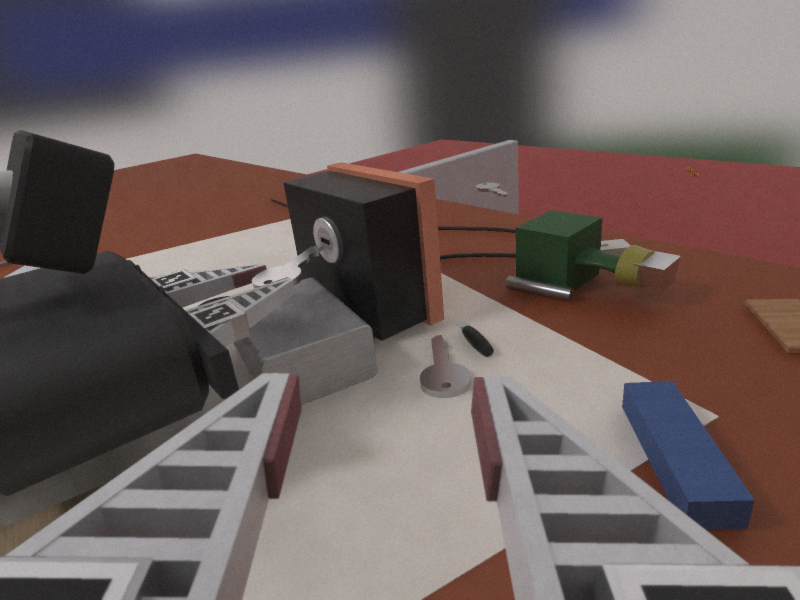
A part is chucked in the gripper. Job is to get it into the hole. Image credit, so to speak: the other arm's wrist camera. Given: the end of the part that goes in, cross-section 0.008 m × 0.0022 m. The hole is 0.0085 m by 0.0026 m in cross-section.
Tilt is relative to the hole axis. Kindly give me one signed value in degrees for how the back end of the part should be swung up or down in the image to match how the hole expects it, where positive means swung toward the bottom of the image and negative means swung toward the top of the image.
-11.4°
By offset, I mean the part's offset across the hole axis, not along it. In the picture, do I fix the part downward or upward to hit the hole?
Fix it upward in the picture.
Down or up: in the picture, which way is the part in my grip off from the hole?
down
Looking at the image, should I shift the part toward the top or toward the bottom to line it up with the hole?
Shift it toward the top of the image.
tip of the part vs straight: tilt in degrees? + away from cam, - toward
+24.4°
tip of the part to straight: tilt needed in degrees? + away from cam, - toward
-24.4°
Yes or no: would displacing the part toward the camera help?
Yes
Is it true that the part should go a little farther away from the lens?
No
